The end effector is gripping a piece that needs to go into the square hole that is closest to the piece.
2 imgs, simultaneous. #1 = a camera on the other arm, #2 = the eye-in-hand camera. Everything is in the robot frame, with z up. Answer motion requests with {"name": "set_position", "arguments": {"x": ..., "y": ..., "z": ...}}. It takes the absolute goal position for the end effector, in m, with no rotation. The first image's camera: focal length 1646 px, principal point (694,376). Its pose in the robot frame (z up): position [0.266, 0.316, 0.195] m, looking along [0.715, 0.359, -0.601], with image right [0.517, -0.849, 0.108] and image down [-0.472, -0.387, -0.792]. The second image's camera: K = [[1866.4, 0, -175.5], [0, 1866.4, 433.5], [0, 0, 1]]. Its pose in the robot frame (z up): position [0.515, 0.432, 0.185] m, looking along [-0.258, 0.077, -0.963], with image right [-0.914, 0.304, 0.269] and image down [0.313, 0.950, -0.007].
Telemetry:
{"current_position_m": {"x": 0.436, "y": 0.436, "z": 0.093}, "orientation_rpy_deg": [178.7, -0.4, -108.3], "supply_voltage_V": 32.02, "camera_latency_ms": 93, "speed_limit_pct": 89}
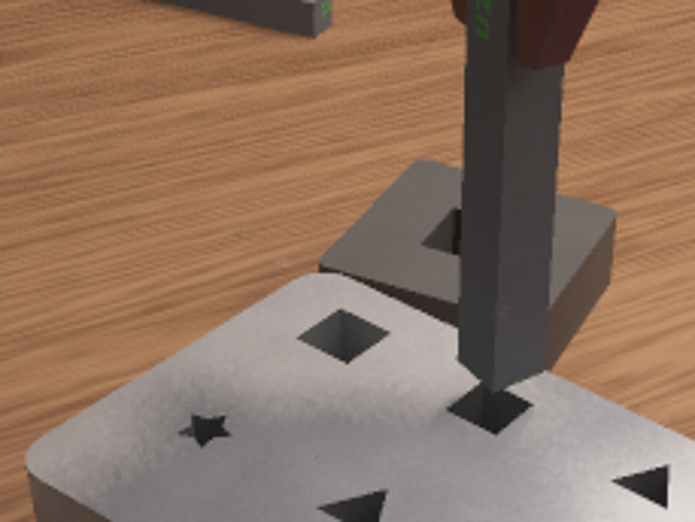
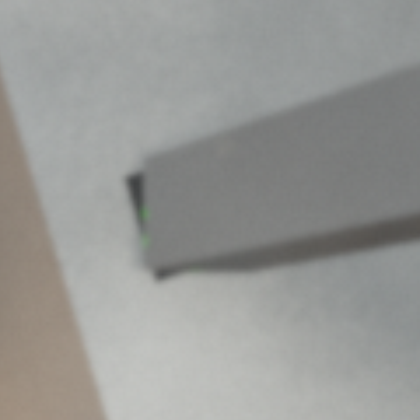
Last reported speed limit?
89%
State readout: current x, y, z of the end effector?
{"x": 0.436, "y": 0.436, "z": 0.093}
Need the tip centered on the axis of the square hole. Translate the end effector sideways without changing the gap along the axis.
{"name": "set_position", "arguments": {"x": 0.433, "y": 0.436, "z": 0.093}}
